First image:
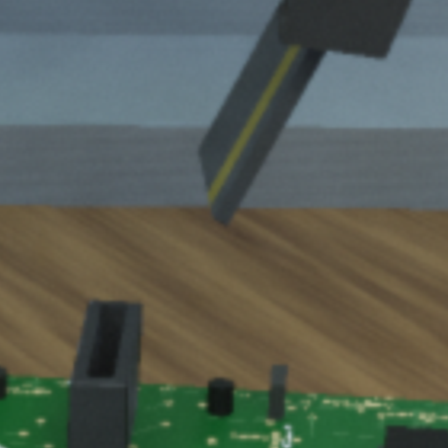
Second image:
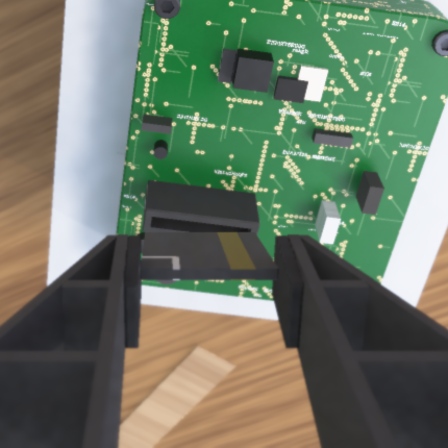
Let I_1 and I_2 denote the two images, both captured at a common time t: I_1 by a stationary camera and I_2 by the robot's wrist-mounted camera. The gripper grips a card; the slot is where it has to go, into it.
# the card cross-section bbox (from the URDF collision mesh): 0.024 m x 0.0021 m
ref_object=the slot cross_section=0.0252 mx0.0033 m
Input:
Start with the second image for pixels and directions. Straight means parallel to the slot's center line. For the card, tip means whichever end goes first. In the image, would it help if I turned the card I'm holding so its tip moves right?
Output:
Yes
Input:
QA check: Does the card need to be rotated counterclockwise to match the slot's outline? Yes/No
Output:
No
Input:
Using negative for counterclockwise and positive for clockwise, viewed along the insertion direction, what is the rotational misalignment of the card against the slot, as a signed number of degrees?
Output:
-7.8°
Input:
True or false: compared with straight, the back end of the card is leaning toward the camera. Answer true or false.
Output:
true
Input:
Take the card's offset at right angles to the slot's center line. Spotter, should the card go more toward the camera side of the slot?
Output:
No
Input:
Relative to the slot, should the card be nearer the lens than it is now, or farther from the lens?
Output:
Farther
